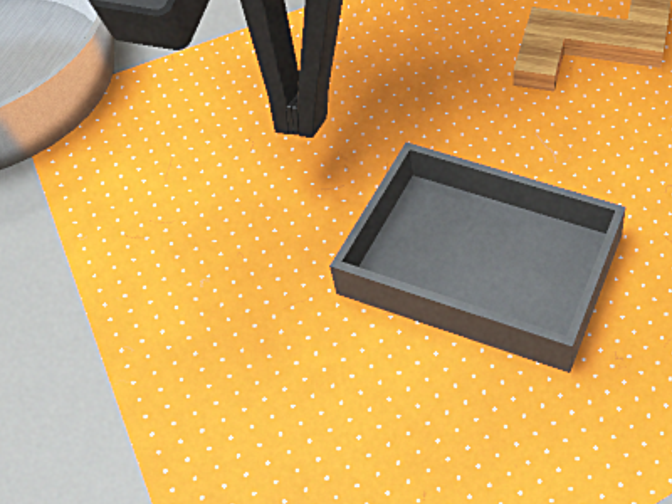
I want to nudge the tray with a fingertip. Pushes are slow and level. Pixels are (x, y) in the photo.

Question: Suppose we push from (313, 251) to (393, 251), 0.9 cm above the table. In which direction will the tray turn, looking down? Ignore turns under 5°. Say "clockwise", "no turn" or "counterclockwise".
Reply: no turn
